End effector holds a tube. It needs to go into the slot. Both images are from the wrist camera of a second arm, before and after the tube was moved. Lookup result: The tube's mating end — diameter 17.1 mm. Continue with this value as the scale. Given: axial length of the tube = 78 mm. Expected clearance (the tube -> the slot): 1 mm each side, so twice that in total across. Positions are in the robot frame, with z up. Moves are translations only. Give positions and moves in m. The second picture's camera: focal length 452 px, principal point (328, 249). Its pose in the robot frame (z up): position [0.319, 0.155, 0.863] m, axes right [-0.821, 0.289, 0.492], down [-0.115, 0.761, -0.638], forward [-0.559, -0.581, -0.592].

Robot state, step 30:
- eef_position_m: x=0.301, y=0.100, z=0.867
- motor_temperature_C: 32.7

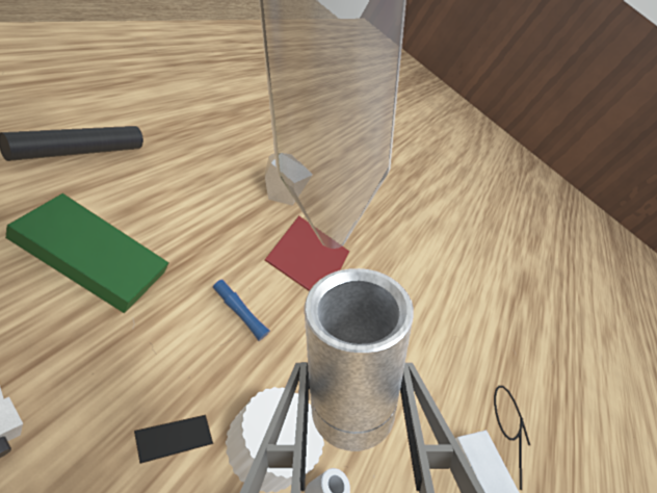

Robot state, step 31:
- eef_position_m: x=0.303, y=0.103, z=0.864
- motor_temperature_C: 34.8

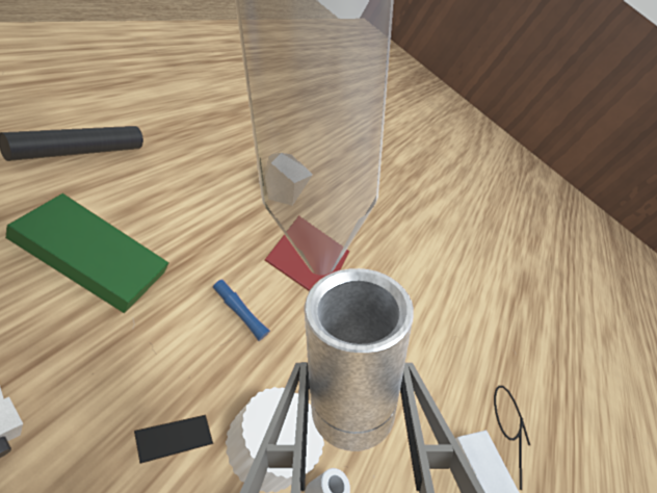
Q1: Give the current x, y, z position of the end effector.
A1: x=0.303, y=0.103, z=0.864
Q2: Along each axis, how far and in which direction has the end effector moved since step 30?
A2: x=0.002, y=0.003, z=-0.003
